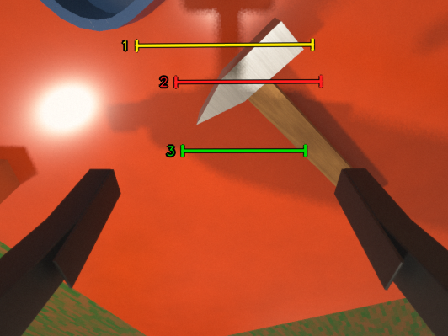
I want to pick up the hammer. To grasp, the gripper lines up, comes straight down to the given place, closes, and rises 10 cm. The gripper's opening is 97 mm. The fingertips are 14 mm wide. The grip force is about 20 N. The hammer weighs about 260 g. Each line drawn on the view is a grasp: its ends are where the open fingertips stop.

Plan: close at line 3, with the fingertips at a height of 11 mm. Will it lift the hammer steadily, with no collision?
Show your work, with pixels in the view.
Open fingertips: [182, 150] and [305, 150]
Way in: a finger hits the hammer at [307, 158].
Answer: No
